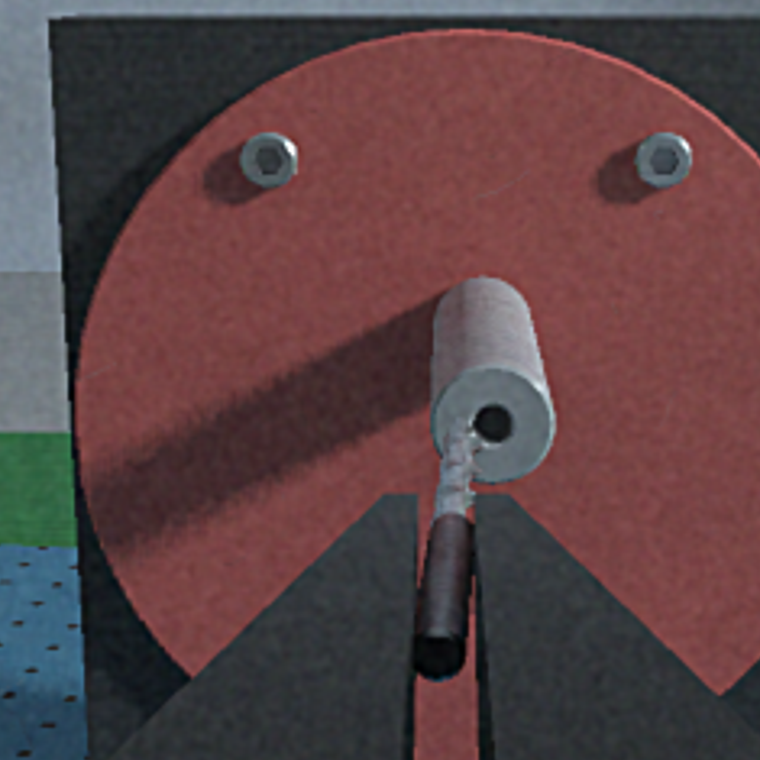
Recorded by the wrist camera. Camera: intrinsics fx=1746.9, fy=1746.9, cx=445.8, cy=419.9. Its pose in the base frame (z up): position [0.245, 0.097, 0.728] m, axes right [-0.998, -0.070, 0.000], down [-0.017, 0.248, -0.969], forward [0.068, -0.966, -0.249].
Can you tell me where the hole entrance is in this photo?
[492, 425]

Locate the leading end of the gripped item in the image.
[465, 435]

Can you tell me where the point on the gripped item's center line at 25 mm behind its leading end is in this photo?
[455, 510]

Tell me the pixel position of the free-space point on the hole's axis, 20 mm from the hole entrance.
[498, 486]

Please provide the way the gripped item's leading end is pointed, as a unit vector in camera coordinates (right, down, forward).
[0.04, -0.23, 0.97]

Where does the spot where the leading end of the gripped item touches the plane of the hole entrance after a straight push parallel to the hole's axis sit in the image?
[464, 425]

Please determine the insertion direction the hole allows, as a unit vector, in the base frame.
[0.07, -1.00, 0.00]

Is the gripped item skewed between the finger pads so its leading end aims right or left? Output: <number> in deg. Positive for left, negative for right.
-2

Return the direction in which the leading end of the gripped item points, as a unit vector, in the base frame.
[0.03, -1.00, -0.02]

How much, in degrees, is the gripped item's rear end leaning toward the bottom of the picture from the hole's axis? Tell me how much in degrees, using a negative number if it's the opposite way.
-1

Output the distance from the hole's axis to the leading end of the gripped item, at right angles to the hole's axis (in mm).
2.6
